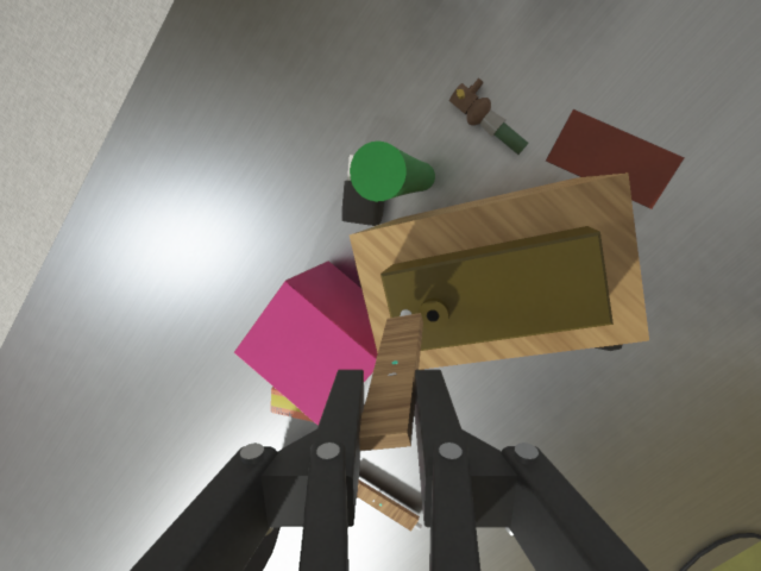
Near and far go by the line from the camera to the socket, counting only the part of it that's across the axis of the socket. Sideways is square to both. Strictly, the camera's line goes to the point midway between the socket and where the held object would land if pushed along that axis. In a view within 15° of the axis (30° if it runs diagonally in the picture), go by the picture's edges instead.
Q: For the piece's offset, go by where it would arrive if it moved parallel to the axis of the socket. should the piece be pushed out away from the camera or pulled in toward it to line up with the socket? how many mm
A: pulled in toward the camera, 5 mm

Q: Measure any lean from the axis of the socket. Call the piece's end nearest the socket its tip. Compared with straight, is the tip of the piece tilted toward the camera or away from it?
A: The tip is tilted 7° toward the camera.

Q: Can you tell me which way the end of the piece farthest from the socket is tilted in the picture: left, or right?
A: Right

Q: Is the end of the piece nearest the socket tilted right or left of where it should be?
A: left

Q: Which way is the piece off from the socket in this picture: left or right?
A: left

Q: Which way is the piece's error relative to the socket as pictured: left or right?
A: Left

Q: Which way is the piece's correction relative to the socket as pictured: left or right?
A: Right
